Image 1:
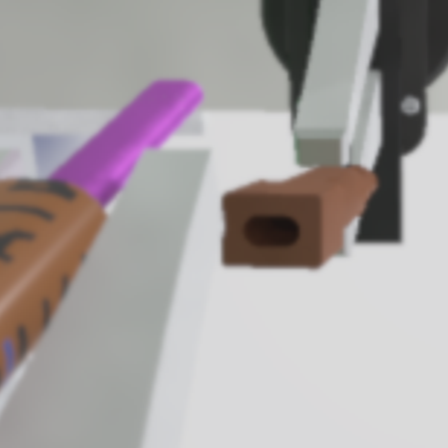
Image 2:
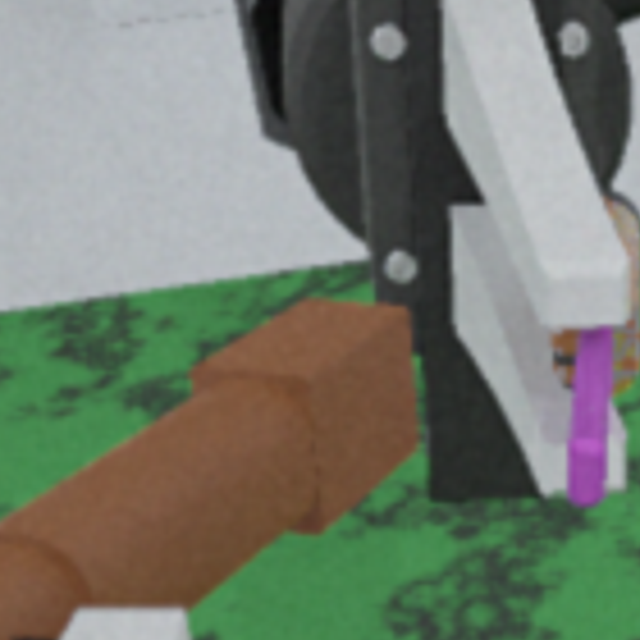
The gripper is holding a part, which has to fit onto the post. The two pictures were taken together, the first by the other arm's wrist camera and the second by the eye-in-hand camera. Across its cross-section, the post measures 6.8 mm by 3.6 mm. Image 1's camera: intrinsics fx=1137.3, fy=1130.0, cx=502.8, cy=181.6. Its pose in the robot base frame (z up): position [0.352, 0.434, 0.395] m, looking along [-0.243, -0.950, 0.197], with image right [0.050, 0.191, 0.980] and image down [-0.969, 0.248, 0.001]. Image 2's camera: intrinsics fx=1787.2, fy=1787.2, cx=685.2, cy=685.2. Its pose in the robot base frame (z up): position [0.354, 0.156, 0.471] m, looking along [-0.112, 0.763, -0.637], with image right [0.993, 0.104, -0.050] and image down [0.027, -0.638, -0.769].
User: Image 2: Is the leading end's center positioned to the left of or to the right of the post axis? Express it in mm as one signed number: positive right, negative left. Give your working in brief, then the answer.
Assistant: Leading end at (362, 375), post at (586, 477)
Gap along the axis ≈ 1.6 mm
Pushed straight on, it lands at (365, 370)
Its miss has a component of 240.1 px left
Scale that way ≈ 11.32 px/mm
Offset = 240.1 / 11.32 = 21.2 mm
So: -21.2
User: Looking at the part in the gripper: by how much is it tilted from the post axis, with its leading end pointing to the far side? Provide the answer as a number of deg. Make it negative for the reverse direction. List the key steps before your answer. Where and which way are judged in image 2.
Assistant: Leading end at (362, 375)
50 mm back along its center line: (30, 619)
If it were straight, that would be at (251, 621)
The difference has a component of 66.1 px to the far side
At about 14.05 px/mm, that's 66.1 / 14.05 = 4.7 mm
Its back end leans asin(4.7 / 50) = 5° that way, so its leading end points to the near side
So: -5
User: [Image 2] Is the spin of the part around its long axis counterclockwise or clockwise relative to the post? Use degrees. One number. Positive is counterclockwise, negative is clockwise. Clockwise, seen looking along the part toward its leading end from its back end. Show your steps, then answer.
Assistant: Across its leading end, its midline runs from (355, 301) to (369, 447)
Matched to the post, that would run from (356, 301) to (368, 446)
So it's rolled about 1° counterclockwise
So: 1
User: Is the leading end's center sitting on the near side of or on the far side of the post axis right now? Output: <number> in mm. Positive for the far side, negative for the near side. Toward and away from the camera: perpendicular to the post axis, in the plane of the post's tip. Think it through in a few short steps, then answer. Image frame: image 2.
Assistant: Image 2: leading end at (362, 375), post at (586, 477)
Image 1: leading end at (271, 231), post at (177, 92)
Let g be the gap along the axis, d the offset away from image 2's camera, and s the offset to the right in image 2
s ≈ -21.2 mm
In image 2 it looks -7.1 mm out along the axis: 0.36 g + 0.92 d + 0.17 s = -7.1
In image 1 it looks -5.0 mm out along the axis: 0.41 g - 0.8 d + 0.43 s = -5.0
Solving: g = 1.5 mm, d = -4.4 mm
So: -4.4
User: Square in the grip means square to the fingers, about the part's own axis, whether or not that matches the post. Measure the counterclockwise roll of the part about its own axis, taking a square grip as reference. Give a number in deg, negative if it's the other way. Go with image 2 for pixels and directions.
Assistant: 0
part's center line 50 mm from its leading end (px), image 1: (332, 194)
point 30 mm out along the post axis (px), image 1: (237, 32)
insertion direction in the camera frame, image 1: [-0.03, 0.37, -0.93]
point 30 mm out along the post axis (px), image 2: (574, 618)
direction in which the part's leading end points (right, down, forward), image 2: [0.27, -0.46, 0.85]
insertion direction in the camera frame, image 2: [-0.02, -0.46, 0.89]
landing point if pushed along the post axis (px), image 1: (268, 236)
